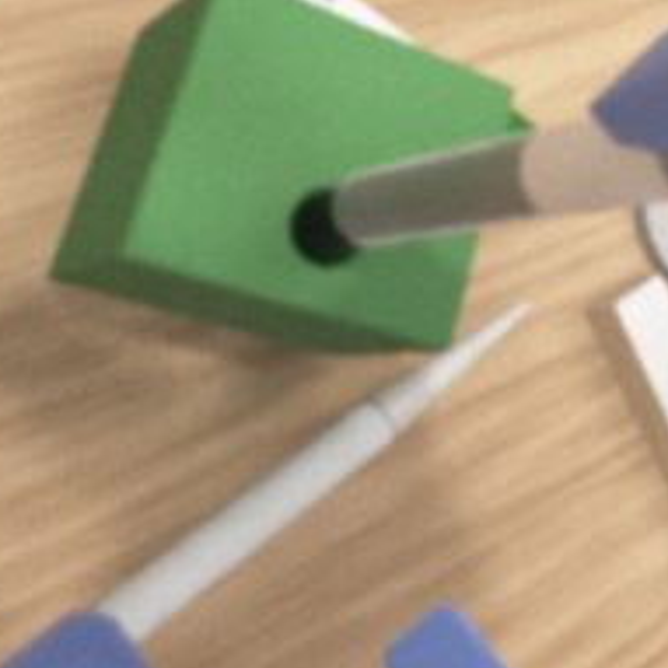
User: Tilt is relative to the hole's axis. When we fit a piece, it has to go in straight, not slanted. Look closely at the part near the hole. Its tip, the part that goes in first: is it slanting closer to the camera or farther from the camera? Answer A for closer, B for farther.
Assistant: A

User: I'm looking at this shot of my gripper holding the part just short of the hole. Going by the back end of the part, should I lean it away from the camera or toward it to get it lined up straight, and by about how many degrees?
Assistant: Toward the camera, 4°

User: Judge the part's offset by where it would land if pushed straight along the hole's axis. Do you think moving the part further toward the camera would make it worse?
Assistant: No

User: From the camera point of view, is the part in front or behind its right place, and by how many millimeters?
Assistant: Behind, 2.6 mm

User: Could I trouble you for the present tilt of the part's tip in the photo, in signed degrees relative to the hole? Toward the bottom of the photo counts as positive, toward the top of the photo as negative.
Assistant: -2°

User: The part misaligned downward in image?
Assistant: No

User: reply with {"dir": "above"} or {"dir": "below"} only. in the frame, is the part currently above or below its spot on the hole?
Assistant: {"dir": "above"}

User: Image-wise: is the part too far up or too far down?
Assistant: Too far up
